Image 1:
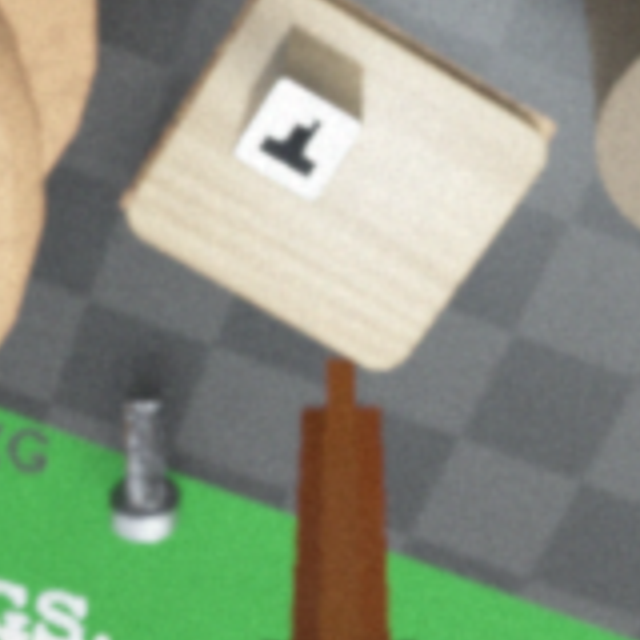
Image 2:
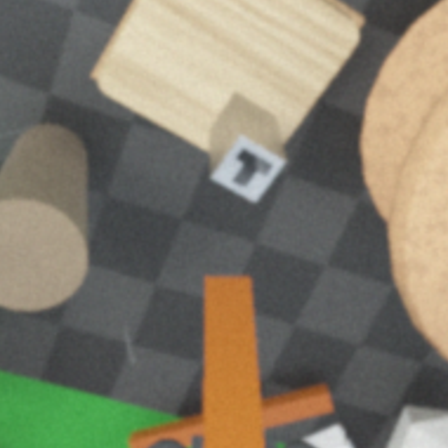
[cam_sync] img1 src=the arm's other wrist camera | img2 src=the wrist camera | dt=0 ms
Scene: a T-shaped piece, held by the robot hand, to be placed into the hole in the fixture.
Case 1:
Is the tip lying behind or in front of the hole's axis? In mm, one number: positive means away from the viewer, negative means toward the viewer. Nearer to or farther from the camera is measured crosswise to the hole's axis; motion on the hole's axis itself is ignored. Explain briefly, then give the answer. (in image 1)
Image 1: tip at (341, 393), hole at (297, 140)
Image 2: tip at (227, 295), hole at (248, 170)
Let g be the gap along the axis, d the offset away from image 1's camera, and s the offset to the right in image 1
s ≈ 8.6 mm
In image 1 it looks 27.0 mm out along the axis: 0.35 g + 0.93 d - 0.05 s = 27.0
In image 2 it looks 24.1 mm out along the axis: 0.46 g - 0.87 d - 0.2 s = 24.1
Solving: g = 65.4 mm, d = 4.9 mm
=> 4.9
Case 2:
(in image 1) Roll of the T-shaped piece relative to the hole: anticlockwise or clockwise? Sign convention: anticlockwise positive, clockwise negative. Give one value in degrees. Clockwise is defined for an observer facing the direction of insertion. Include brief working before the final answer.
Across its tip, its midline runs from (301, 393) to (381, 394)
Matched to the hole, that would run from (307, 375) to (375, 412)
So it's rolled about 32° anticlockwise
=> 32
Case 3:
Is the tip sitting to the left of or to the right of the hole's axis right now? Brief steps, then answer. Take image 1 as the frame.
Tip at (341, 393), hole at (297, 140)
Gap along the axis ≈ 65.3 mm
Pushed straight in, it lands at (350, 174)
Its miss has a component of 55.5 px to the right
Scale that way ≈ 6.44 px/mm
Offset = 55.5 / 6.44 = 8.6 mm
=> right
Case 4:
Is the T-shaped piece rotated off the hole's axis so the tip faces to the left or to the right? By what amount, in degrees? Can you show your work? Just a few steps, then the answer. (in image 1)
Tip at (341, 393)
30 mm back along its center line: (340, 578)
If it were straight, that would be at (334, 567)
The difference has a component of 7.2 px to the right
At about 11.04 px/mm, that's 7.2 / 11.04 = 0.7 mm
Its tail end leans asin(0.7 / 30) = 1° that way, so its tip points to the left
=> 1 degree left
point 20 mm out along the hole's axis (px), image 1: (290, 190)
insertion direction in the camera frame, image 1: [0.04, -0.28, 0.96]
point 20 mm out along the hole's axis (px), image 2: (252, 207)
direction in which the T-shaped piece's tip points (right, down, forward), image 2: [0.00, -0.51, 0.86]
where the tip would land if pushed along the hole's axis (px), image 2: (218, 152)
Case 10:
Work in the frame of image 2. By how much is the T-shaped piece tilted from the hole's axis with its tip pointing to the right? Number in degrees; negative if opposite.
1
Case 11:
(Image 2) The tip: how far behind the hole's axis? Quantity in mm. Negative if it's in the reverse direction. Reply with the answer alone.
-6.3
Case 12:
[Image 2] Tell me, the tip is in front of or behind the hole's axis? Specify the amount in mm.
6.3 mm in front
